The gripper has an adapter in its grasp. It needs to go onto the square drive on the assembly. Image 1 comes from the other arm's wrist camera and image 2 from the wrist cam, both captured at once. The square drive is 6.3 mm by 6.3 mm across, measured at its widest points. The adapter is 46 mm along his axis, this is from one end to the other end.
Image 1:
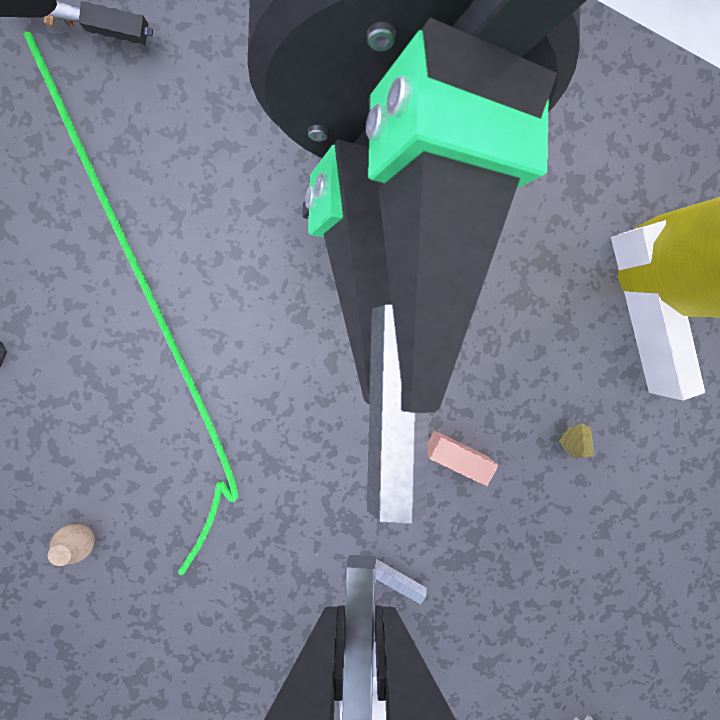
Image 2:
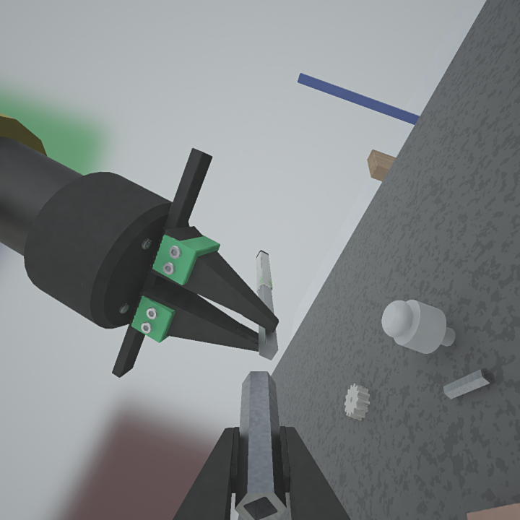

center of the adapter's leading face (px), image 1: (396, 514)
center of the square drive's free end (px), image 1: (361, 561)
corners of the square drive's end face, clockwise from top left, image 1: (349, 554), (376, 556), (375, 569), (346, 567)
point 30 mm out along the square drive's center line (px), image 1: (365, 427)
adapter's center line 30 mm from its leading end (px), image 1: (399, 379)
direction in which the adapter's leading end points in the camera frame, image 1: [-0.03, 1.00, -0.02]
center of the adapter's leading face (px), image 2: (258, 382)
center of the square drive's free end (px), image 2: (268, 352)
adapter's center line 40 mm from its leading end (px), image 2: (260, 485)
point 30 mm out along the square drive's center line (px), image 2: (271, 407)
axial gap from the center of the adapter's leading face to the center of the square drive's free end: 11.2 mm
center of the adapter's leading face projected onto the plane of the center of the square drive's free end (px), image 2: (258, 364)
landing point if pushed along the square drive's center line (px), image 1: (395, 565)
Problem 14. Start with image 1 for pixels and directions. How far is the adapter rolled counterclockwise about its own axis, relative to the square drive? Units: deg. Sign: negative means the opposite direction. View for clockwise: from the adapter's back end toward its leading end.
-31
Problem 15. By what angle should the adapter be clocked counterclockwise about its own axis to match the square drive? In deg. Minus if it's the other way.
+31
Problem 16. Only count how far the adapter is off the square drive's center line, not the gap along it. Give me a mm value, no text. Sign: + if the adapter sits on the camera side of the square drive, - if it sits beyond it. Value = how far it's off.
0.9
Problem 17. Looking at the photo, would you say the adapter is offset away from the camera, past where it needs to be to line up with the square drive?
No
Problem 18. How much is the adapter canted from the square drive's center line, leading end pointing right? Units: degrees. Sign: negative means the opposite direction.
0
